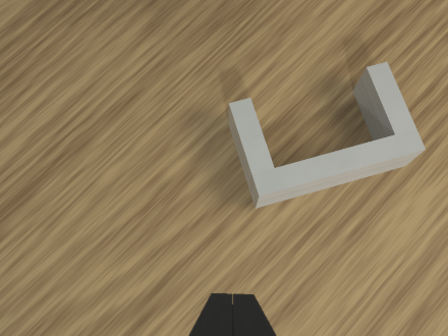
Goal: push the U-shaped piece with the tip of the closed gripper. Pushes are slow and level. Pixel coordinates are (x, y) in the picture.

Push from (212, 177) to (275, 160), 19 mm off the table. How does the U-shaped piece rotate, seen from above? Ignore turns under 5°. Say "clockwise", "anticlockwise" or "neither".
neither

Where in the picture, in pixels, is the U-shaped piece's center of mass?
(325, 148)

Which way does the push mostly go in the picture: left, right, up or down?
right
